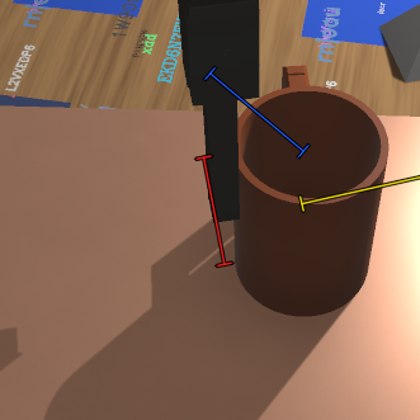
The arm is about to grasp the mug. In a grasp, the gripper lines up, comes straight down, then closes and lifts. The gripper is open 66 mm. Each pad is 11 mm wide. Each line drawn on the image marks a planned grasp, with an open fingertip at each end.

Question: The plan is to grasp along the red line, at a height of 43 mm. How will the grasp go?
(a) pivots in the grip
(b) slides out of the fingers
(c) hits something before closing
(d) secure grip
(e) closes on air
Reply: e
